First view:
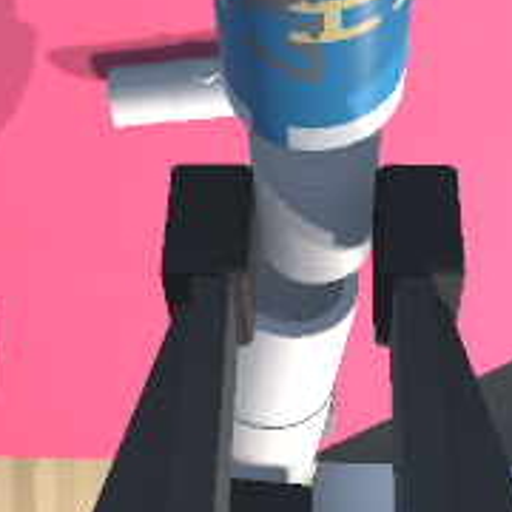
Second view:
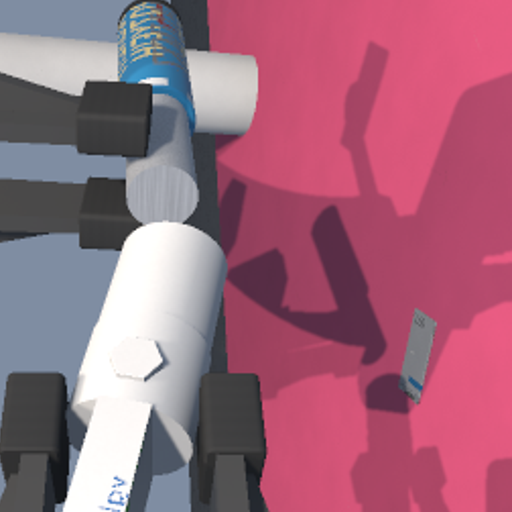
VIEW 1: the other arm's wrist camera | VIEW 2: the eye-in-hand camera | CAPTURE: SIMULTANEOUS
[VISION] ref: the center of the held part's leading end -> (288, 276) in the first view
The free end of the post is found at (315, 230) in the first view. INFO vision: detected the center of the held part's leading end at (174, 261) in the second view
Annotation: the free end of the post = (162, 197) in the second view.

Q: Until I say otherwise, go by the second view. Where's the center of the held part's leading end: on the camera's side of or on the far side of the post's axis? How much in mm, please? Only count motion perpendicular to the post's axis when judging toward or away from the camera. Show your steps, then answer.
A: The second view: leading end at (174, 261), post at (162, 197)
The first view: leading end at (288, 276), post at (315, 230)
Let g be the gap along the axis, d the offset away from the second view's camera, and s the offset to the right in the second view
s ≈ 1.5 mm
In the second view it looks 13.4 mm out along the axis: 0.52 g + 0.85 d - 0.01 s = 13.4
In the first view it looks -4.2 mm across the axis (right is positive): -0.99 d + 0.14 s = -4.2
Solving: g = 18.5 mm, d = 4.5 mm
Answer: far side, 4.5 mm
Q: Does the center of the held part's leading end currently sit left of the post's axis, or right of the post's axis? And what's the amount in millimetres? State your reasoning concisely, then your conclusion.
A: Leading end at (174, 261), post at (162, 197)
Gap along the axis ≈ 18.4 mm
Pushed straight on, it lands at (170, 214)
Its miss has a component of 6.5 px right
Scale that way ≈ 4.46 px/mm
Offset = 6.5 / 4.46 = 1.5 mm
Answer: right, 1.5 mm
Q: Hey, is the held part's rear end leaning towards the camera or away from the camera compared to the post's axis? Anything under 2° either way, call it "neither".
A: away
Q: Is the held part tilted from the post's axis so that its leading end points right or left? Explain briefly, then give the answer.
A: Leading end at (174, 261)
50 mm back along its center line: (120, 464)
If it were straight, that would be at (190, 442)
The difference has a component of 72.8 px left
At about 6.02 px/mm, that's 72.8 / 6.02 = 12.1 mm
Its rear end leans asin(12.1 / 50) = 14° that way, so its leading end points right
Answer: right
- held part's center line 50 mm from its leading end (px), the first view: (250, 448)
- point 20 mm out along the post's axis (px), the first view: (316, 292)
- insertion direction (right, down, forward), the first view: [0.00, -0.56, -0.83]
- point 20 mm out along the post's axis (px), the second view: (166, 249)
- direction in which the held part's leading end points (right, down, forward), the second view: [0.21, -0.74, 0.64]
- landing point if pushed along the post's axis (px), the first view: (284, 217)
